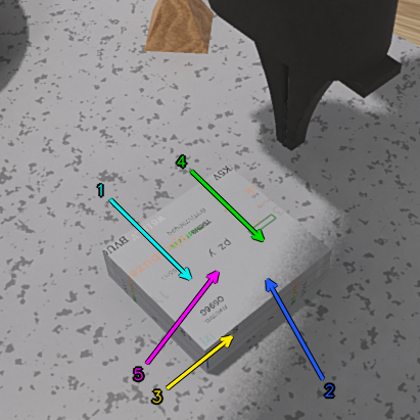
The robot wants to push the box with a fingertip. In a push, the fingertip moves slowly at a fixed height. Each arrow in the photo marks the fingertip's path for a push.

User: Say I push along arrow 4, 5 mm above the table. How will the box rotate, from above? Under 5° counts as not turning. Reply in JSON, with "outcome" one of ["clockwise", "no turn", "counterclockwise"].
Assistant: {"outcome": "clockwise"}
